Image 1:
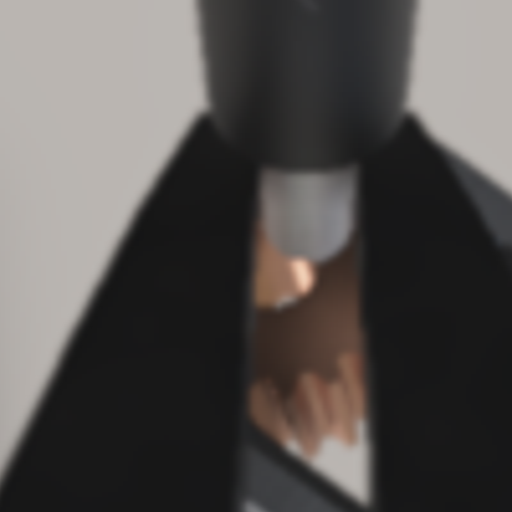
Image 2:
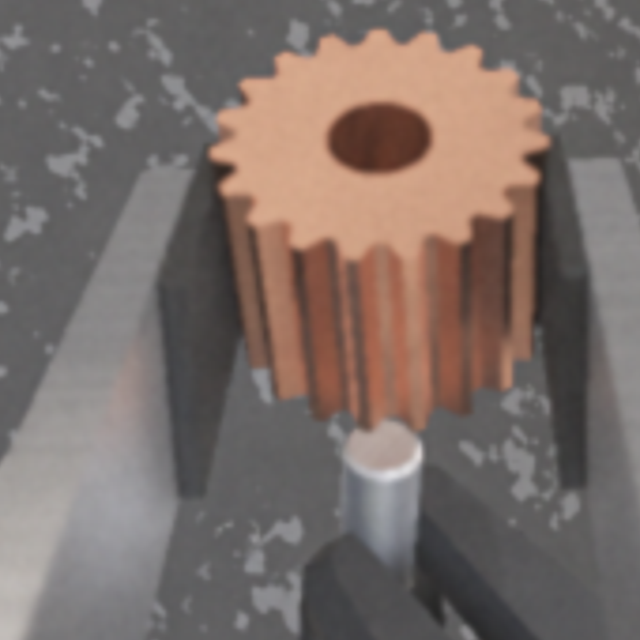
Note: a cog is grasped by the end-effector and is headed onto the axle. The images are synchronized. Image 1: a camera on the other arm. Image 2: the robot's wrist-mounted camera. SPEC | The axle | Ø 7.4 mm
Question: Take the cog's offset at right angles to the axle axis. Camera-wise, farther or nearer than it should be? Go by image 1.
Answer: Farther

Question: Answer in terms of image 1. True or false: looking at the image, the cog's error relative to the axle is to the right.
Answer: False

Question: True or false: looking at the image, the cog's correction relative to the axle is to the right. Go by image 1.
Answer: True

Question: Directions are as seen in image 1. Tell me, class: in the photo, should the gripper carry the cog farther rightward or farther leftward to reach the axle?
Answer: It should carry it farther rightward.

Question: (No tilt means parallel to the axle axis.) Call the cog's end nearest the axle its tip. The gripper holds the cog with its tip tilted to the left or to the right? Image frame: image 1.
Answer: The tip is tilted to the left.

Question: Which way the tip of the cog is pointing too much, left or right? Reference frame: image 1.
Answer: It points too much to the left.

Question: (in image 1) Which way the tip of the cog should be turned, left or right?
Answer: It should be turned to the right.
